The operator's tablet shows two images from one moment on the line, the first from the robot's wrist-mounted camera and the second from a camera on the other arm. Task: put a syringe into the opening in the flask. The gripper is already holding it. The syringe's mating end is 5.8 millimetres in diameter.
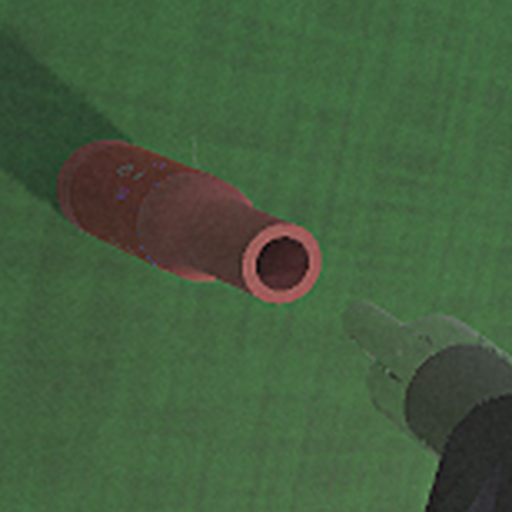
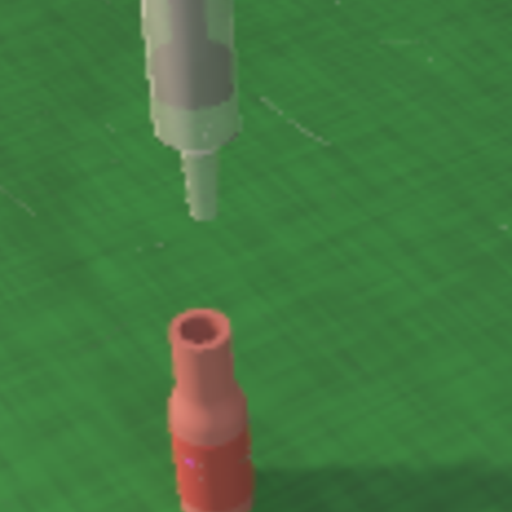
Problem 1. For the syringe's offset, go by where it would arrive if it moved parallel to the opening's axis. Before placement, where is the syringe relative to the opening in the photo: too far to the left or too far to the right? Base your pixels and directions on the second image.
It's too far to the right.
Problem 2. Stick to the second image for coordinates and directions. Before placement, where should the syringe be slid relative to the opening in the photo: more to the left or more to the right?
It should be slid more to the left.
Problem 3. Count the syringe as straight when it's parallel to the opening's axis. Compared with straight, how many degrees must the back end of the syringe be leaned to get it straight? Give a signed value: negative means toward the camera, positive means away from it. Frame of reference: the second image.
-9°
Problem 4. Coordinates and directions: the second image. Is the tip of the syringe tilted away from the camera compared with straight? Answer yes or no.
no
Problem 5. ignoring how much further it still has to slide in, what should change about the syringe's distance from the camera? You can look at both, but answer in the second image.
make it closer
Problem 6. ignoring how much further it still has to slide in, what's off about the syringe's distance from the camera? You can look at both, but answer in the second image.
it's too far
